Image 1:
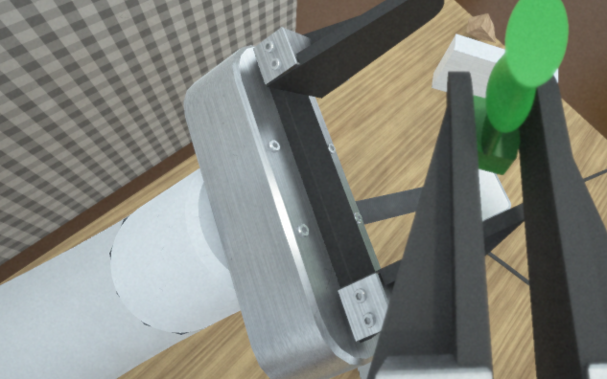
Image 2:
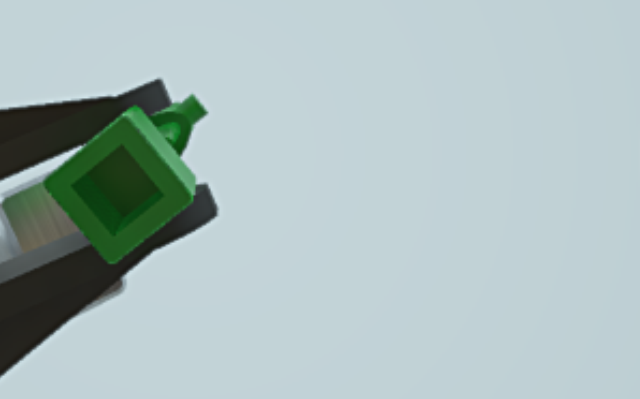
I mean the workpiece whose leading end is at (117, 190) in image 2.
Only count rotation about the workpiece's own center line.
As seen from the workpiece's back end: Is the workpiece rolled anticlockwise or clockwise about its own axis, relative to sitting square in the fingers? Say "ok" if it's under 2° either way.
Clockwise

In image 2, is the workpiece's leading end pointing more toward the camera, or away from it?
Toward
